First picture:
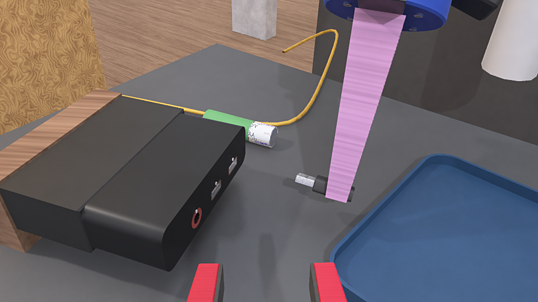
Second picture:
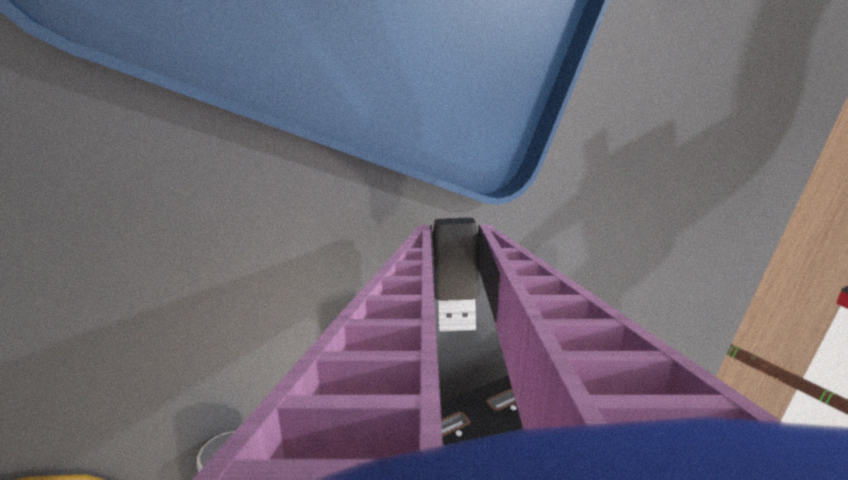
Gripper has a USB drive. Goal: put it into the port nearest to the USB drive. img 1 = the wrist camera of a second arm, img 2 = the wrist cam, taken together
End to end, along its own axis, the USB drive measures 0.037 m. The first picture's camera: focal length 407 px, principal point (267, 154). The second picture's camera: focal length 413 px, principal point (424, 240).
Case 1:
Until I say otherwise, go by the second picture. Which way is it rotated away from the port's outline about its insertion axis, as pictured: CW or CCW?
CW
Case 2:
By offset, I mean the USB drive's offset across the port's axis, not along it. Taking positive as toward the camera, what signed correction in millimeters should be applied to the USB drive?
-3 mm
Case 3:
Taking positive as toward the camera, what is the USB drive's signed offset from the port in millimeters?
+3 mm
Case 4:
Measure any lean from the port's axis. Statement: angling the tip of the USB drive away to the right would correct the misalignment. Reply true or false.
false
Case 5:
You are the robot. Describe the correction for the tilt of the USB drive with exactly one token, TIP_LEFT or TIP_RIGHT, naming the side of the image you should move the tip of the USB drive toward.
TIP_LEFT
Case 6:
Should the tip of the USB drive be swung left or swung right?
It should be swung left.
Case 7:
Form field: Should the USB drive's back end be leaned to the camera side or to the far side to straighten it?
The back end should be leaned 4° to the camera side.
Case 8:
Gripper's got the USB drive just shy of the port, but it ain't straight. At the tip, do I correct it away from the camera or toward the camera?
Away
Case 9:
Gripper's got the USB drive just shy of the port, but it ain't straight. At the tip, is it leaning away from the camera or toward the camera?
Toward
